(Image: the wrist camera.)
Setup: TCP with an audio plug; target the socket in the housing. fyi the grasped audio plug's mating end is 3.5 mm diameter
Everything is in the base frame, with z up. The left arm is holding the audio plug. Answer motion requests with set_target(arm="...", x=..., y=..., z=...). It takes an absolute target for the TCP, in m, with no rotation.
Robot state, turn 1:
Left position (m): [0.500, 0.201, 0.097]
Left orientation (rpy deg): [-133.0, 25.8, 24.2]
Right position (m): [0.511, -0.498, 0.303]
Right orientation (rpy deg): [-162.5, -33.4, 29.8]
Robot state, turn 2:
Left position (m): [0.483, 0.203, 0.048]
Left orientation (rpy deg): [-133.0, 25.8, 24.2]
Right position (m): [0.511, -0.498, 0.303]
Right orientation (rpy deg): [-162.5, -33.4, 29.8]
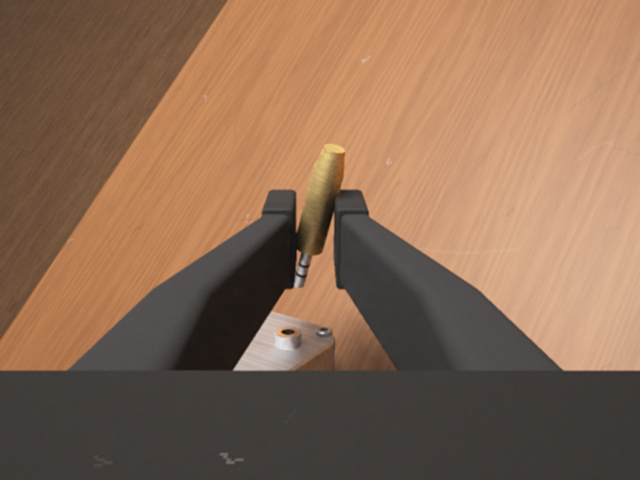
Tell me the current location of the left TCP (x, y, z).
[0.483, 0.203, 0.048]
